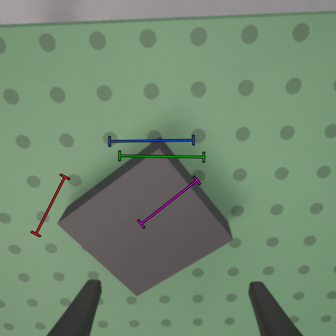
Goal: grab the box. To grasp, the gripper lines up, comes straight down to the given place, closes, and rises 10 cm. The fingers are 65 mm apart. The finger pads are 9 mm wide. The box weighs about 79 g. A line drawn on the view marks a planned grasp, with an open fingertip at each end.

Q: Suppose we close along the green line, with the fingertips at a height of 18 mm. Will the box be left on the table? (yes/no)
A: yes
